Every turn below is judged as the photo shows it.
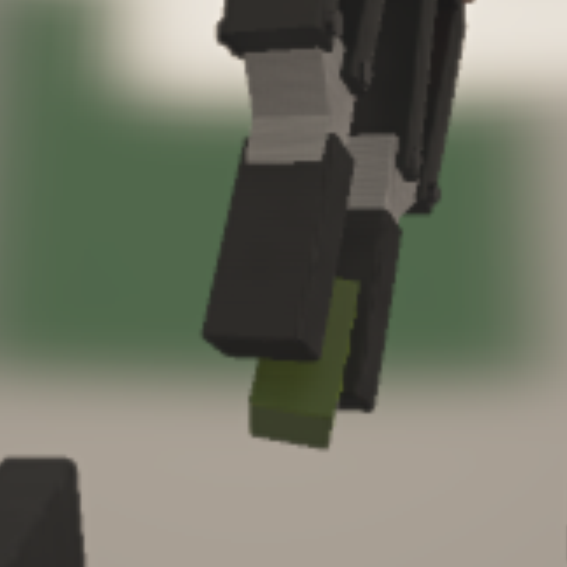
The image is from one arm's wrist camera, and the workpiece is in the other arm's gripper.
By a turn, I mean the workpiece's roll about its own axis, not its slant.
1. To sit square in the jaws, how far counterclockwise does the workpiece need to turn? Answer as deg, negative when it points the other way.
21.7
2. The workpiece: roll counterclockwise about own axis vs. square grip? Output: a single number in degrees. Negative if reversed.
-21.7
